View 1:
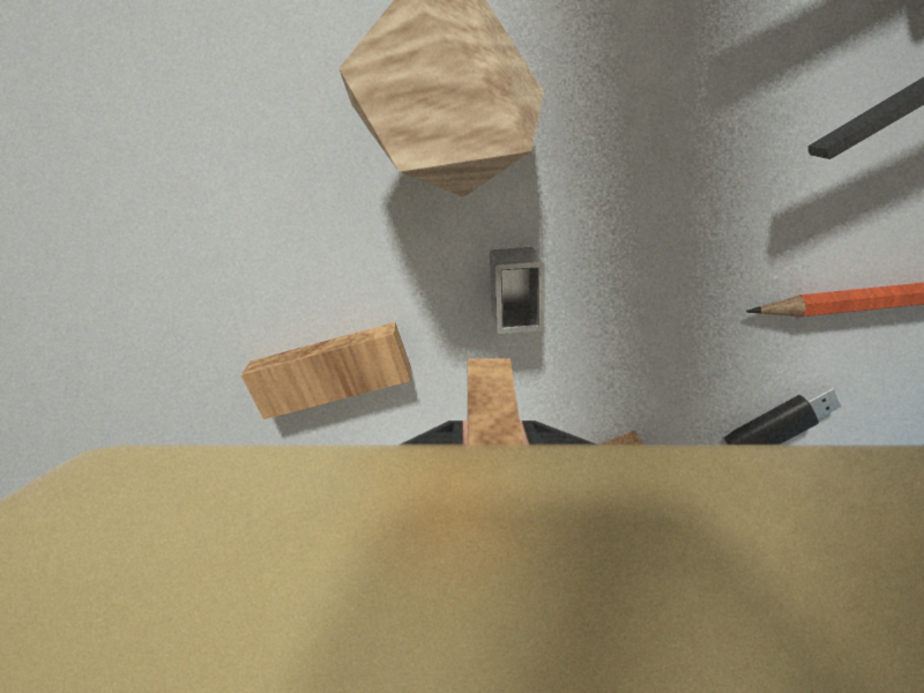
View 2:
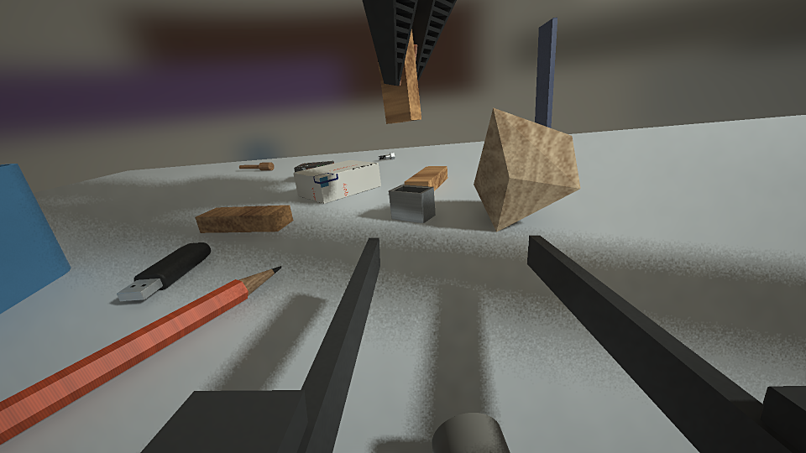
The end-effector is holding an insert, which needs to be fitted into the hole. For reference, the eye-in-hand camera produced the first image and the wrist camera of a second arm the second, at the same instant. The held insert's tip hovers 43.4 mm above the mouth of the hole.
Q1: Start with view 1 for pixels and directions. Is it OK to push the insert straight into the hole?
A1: No. Tilt the insert's tail end 5 deg right and 3 deg towards the camera, pivoting on its tip. Roll it 3 deg counterclockwise, as seen from its tail end. Move the insert 19.3 mm right and 7.2 mm towards the camera. Then push it straight in.
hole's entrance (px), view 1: [520, 298]
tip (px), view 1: [488, 389]
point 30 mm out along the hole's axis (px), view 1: [535, 331]
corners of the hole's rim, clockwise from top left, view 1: [502, 271], [538, 268], [537, 325], [503, 327]
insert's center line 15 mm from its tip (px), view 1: [490, 419]
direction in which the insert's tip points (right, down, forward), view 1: [0.00, -0.50, 0.87]
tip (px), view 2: [403, 121]
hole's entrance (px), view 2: [410, 189]
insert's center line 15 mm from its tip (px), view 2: [401, 99]
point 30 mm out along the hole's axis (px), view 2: [406, 144]
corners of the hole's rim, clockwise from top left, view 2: [392, 190], [402, 185], [429, 187], [420, 192]
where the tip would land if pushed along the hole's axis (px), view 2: [409, 182]
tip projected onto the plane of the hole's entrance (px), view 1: [476, 331]
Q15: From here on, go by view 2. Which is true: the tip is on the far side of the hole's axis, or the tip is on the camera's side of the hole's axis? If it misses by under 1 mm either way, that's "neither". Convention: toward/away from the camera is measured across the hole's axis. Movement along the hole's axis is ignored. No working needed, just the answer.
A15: far side
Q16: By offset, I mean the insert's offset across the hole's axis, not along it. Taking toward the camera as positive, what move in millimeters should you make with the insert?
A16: 20.5 mm
